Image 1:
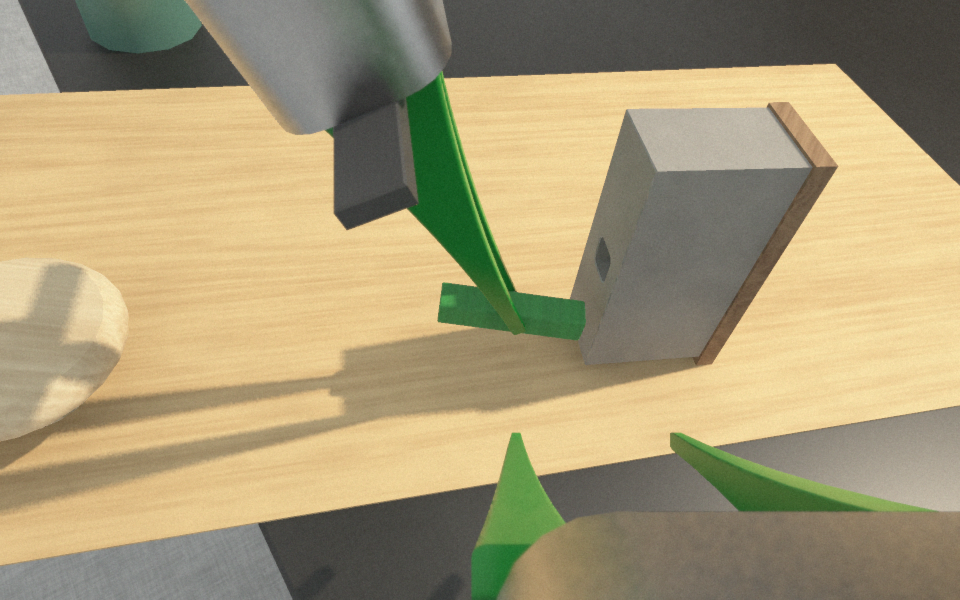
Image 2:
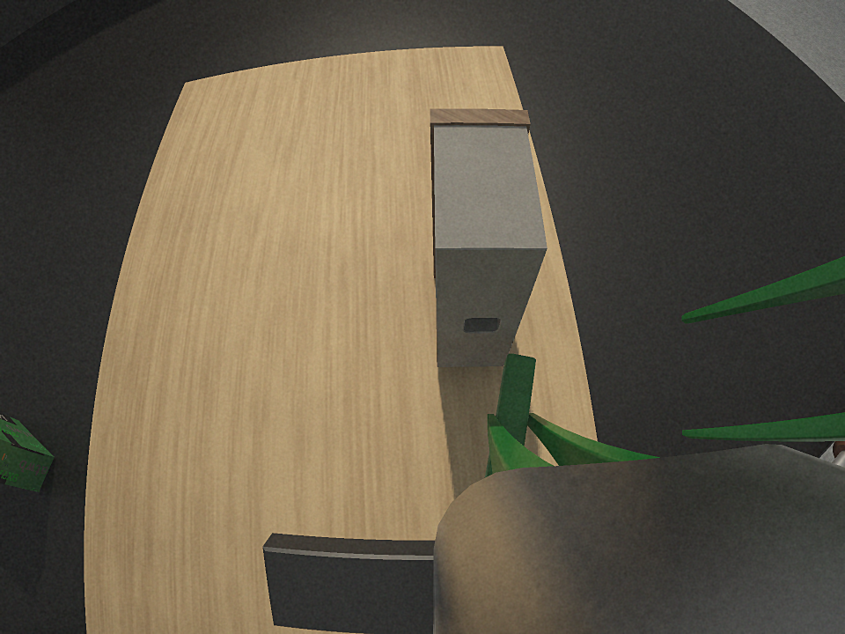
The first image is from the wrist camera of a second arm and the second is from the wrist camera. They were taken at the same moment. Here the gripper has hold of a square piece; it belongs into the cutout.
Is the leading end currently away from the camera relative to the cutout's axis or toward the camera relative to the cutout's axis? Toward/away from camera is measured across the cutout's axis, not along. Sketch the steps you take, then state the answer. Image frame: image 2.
Image 2: leading end at (520, 360), cutout at (481, 325)
Image 1: leading end at (581, 321), cutout at (602, 259)
Let g be the gap along the axis, d the offset away from image 2's camera, and s the offset to the right in image 2
s ≈ 14.8 mm
In image 2 it looks 15.6 mm out along the axis: 0.92 g + 0.4 d - 0.02 s = 15.6
In image 1 it looks 23.7 mm across the axis (down is positive): 0.77 d + 0.63 s = 23.7
Solving: g = 9.2 mm, d = 18.7 mm
Final answer: away
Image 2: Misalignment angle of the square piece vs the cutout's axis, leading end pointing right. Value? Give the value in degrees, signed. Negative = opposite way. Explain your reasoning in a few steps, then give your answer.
Leading end at (520, 360)
30 mm back along its center line: (510, 427)
If it were straight, that would be at (524, 429)
The difference has a component of 14.6 px left
At about 2.46 px/mm, that's 14.6 / 2.46 = 5.9 mm
Its rear end leans asin(5.9 / 30) = 11° that way, so its leading end points right
Final answer: 11
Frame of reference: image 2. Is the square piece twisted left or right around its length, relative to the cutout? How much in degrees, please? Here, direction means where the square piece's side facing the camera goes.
right, 1°
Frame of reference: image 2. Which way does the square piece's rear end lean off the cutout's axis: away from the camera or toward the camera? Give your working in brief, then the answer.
Leading end at (520, 360)
30 mm back along its center line: (510, 427)
If it were straight, that would be at (524, 429)
The difference has a component of 1.1 px toward the camera
At about 0.47 px/mm, that's 1.1 / 0.47 = 2.3 mm
Its rear end leans asin(2.3 / 30) = 4° that way, so its leading end points away from the camera
Final answer: toward
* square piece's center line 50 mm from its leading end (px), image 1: (455, 304)
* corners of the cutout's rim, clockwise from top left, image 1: (601, 234), (611, 260), (602, 285), (593, 258)
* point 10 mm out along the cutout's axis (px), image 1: (577, 260)
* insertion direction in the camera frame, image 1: [0.99, -0.06, 0.16]
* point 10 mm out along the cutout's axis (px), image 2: (483, 349)
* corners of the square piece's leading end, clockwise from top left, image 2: (509, 352), (535, 357), (530, 367), (505, 362)
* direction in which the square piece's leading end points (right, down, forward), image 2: [0.21, -0.87, 0.45]
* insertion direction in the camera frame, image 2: [0.00, -0.91, 0.42]
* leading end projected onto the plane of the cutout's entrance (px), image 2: (518, 340)
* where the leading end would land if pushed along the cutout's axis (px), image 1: (604, 319)
